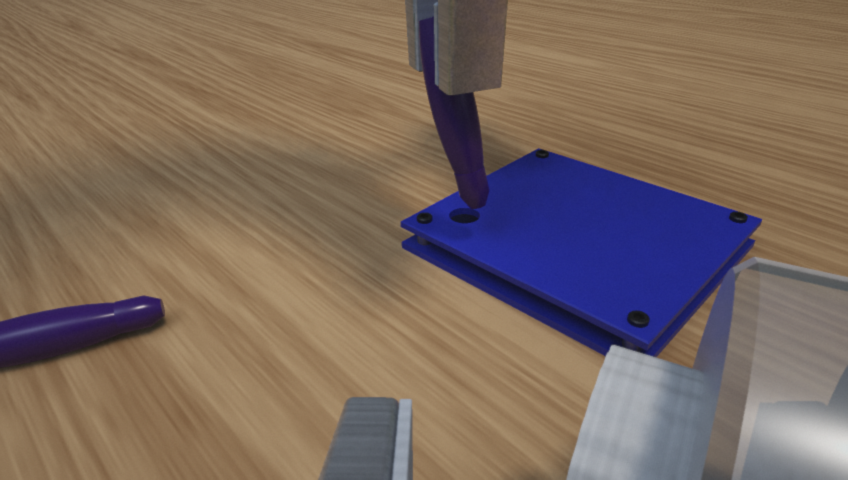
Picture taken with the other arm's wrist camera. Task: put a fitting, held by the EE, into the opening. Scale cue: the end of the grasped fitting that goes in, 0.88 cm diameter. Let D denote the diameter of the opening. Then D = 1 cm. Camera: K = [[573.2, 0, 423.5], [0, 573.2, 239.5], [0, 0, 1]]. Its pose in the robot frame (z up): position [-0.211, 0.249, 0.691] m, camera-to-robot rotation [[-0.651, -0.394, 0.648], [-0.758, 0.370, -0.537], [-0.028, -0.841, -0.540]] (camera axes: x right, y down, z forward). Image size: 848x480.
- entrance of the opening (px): (464, 215)
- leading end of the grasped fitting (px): (477, 205)
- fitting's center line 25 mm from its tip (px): (457, 121)
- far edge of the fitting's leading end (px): (478, 202)
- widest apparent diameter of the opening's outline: 31 px
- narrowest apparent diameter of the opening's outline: 16 px
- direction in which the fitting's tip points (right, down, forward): [0.26, 0.90, 0.36]
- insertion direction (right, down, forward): [0.03, 0.84, 0.54]
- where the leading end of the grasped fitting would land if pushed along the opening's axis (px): (476, 240)
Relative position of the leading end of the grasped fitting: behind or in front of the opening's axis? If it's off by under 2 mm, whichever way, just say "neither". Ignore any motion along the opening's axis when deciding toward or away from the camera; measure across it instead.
in front
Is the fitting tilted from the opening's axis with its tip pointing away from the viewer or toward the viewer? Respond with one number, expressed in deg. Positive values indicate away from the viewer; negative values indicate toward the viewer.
-10
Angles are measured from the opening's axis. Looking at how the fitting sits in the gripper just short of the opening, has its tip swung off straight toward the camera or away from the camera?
Its tip has swung 10° toward the camera.
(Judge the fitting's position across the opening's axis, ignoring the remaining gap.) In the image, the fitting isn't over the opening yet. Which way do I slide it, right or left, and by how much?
Left, 4 mm
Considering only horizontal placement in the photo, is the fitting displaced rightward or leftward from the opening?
It's displaced rightward.
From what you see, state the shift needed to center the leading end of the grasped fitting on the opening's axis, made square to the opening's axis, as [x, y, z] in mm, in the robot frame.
[13.1, -7.5, 0.0]
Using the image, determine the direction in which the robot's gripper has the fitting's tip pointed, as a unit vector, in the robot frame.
[-0.29, -0.06, -0.95]
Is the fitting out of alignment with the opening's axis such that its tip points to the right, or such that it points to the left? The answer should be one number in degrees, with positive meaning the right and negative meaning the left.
+14
